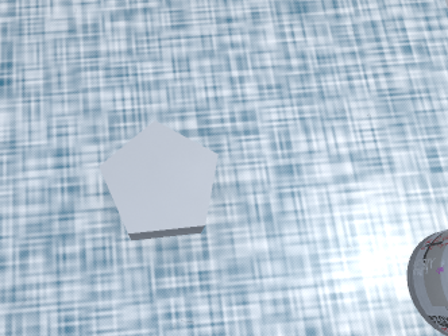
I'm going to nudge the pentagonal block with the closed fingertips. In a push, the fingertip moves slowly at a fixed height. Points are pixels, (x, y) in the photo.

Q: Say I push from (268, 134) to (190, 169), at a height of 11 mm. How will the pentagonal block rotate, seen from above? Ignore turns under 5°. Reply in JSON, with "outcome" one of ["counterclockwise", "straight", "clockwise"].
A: {"outcome": "straight"}
